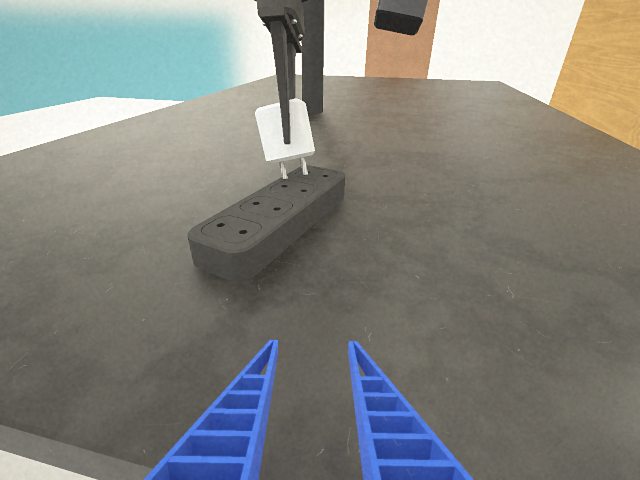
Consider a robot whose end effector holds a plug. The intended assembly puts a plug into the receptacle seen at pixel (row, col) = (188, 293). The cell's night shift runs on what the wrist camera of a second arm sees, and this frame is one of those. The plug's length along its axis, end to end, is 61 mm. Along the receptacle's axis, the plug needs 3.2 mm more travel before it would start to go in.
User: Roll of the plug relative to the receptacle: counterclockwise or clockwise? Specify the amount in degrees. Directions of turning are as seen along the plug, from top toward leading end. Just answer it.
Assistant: counterclockwise, 18°
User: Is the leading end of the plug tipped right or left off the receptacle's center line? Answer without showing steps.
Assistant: right
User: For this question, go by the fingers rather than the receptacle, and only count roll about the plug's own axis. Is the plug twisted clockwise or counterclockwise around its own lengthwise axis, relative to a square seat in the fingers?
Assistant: clockwise
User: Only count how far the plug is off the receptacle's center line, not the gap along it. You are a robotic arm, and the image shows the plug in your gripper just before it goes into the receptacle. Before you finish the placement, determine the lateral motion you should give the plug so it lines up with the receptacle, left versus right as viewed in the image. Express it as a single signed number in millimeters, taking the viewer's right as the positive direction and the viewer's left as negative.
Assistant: -1.5 mm
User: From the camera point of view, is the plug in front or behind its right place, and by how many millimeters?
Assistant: Behind, 17.4 mm
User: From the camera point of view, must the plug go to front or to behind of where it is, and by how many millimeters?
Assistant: To front, 17.4 mm
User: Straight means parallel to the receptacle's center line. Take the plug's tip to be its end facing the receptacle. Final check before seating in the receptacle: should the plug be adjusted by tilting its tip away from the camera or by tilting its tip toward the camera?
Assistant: It should be adjusted by tilting its tip 18° away from the camera.
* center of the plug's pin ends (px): (295, 177)
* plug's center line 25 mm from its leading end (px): (289, 148)
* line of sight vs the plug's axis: 87°
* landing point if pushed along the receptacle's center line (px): (295, 180)
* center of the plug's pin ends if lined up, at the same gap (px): (293, 184)
